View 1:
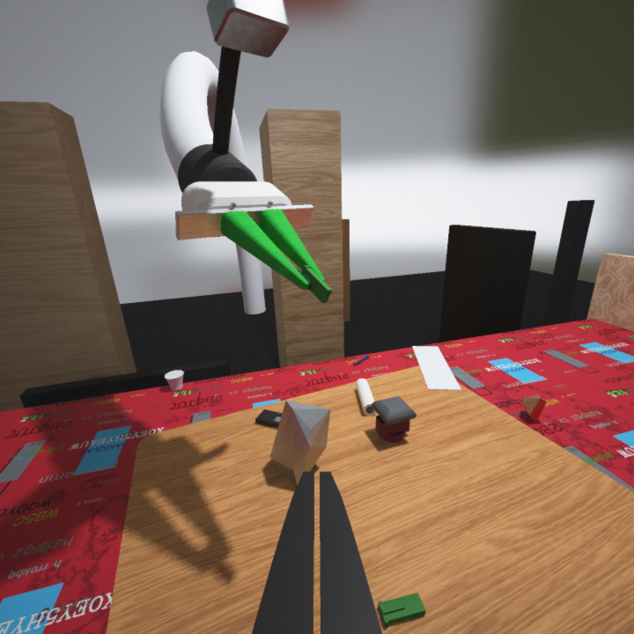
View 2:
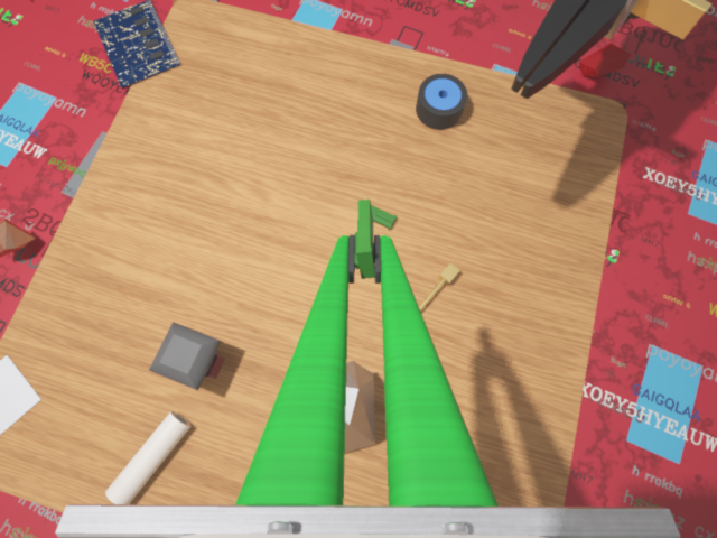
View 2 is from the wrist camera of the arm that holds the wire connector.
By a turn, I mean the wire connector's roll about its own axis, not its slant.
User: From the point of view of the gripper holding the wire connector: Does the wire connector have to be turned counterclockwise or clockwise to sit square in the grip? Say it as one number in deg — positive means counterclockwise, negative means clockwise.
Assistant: -7.9
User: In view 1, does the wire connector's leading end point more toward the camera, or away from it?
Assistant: Toward
